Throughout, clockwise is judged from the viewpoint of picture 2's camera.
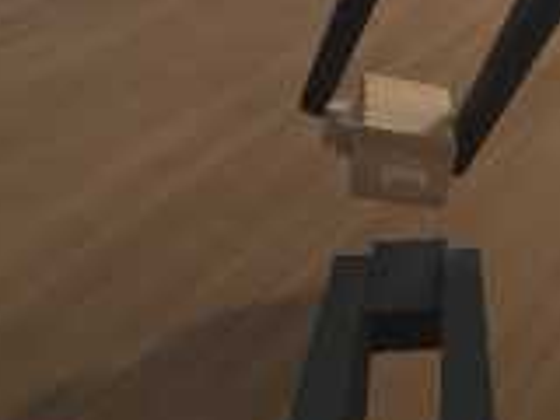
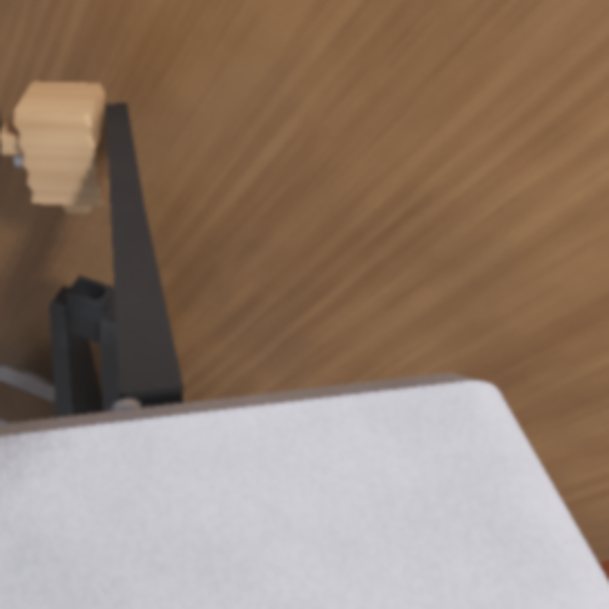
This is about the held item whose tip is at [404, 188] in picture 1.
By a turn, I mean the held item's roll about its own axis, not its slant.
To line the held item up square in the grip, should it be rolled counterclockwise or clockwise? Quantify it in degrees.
14 deg counterclockwise
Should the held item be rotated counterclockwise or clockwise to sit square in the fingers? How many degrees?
14 deg counterclockwise
